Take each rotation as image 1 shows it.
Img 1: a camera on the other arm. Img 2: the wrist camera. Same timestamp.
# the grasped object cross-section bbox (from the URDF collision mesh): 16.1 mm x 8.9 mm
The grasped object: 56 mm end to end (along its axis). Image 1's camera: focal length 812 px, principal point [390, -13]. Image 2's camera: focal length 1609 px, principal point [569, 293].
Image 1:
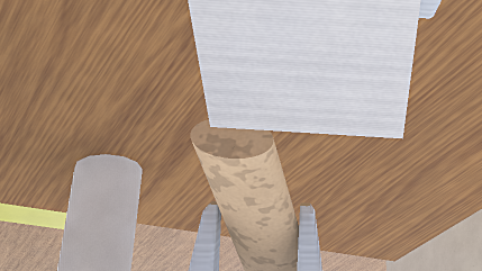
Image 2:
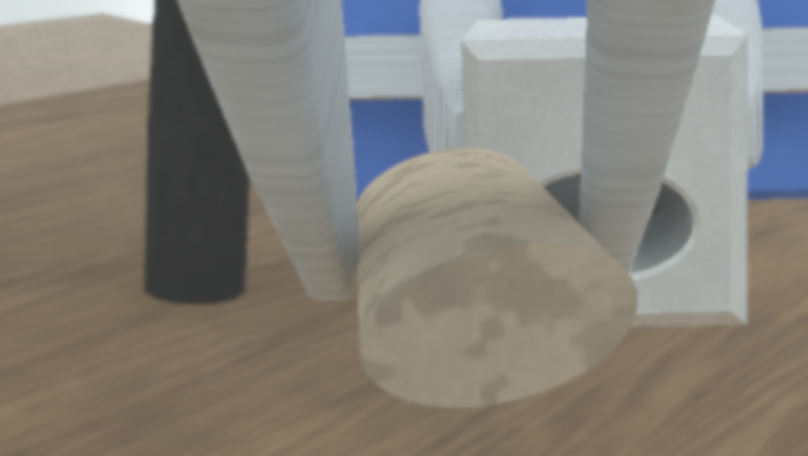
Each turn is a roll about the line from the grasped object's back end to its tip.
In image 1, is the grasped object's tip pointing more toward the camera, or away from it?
toward

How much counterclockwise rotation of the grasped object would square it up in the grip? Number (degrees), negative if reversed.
15

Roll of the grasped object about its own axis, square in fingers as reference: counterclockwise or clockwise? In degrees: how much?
15° clockwise

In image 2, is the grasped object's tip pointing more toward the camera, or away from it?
away
